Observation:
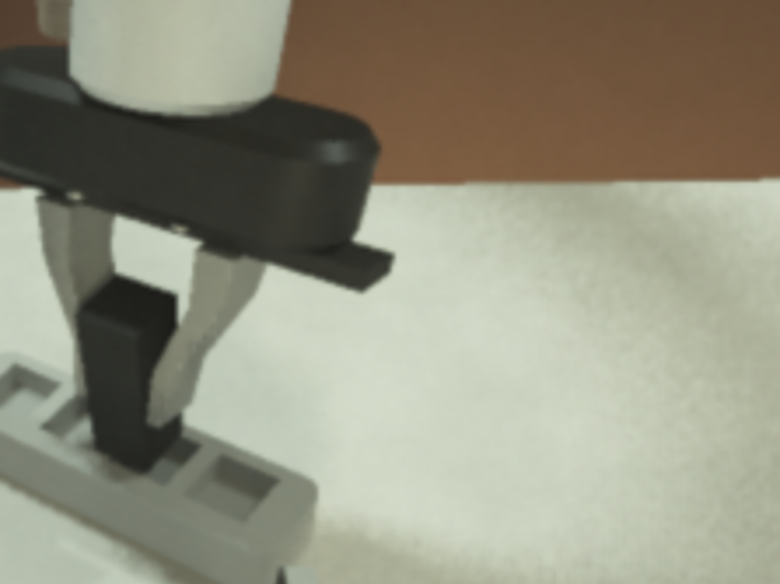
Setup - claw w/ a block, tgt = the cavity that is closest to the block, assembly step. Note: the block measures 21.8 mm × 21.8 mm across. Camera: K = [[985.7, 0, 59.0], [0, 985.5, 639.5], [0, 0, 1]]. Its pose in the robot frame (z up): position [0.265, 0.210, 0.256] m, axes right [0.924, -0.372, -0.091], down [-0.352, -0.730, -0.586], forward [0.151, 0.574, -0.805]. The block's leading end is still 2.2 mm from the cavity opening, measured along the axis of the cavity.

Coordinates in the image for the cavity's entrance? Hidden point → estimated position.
[155, 452]

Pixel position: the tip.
[138, 440]

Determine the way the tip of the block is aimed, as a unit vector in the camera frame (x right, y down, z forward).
[0.14, 0.54, 0.83]

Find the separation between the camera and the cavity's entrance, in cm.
34.0 cm

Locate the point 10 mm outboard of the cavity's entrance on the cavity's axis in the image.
[154, 430]

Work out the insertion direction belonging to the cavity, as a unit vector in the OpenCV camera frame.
[0.09, 0.59, 0.80]

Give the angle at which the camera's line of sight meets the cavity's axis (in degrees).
46.6°

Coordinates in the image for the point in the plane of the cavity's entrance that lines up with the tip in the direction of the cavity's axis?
[139, 445]

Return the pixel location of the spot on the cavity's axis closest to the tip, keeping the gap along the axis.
[155, 447]

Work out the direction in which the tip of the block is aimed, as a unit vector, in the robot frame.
[0.06, 0.03, -1.00]

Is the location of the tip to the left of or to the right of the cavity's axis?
Left

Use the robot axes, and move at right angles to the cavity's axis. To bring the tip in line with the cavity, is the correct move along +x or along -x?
+x

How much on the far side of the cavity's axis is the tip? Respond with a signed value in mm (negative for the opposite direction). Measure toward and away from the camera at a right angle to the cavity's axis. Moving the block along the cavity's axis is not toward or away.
3.7

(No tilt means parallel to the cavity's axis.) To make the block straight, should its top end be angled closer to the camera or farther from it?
It should be angled farther from the camera.

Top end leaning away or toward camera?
toward

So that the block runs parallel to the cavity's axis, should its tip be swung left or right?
Left

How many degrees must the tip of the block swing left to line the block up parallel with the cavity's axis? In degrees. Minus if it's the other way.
2.5

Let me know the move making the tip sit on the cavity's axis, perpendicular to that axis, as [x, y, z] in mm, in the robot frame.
[3.4, -5.6, 0.0]
